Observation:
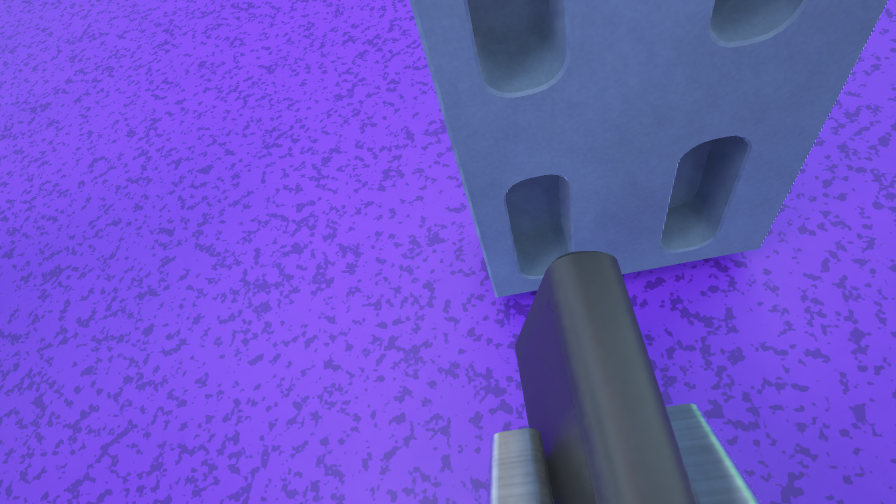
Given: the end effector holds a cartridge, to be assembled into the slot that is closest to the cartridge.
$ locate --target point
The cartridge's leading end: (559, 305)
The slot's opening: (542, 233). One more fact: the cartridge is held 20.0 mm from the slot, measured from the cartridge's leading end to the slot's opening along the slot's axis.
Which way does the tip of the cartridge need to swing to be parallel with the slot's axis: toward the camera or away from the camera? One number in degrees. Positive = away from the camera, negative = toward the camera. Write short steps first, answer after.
If it were straight, the cartridge would be seen about 64° from end-on
It's seen about 62° from end-on
Its back end leans 64 - 62 = 2° toward the camera, so its tip points away from the camera
Answer: -2
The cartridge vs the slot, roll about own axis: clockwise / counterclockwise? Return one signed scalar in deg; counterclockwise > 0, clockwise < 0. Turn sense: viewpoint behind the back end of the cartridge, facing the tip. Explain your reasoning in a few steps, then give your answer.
Across its tip, its midline runs from (533, 306) to (584, 304)
Matched to the slot, that would run from (533, 309) to (585, 300)
So it's rolled about 17° clockwise
Answer: -17
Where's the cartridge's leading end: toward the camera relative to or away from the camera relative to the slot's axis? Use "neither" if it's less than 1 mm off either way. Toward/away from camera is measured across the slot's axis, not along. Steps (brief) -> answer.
Tip at (559, 305), slot at (542, 233)
Gap along the axis ≈ 20.0 mm
Pushed straight in, it lands at (537, 214)
Its miss has a component of 19.5 px toward the camera
Scale that way ≈ 2.88 px/mm
Offset = 19.5 / 2.88 = 6.8 mm
Answer: Toward
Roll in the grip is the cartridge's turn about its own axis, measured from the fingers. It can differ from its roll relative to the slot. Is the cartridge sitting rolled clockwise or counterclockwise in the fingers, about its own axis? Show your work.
Across its tip, its midline runs from (533, 306) to (584, 304)
Square in the fingers, that would run from (533, 310) to (585, 300)
So it's rolled about 17° clockwise
Answer: Clockwise
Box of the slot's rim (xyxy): [506, 177, 572, 277]
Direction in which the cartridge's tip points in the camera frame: [-0.09, -0.82, 0.57]
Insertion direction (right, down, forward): [-0.10, -0.83, 0.55]
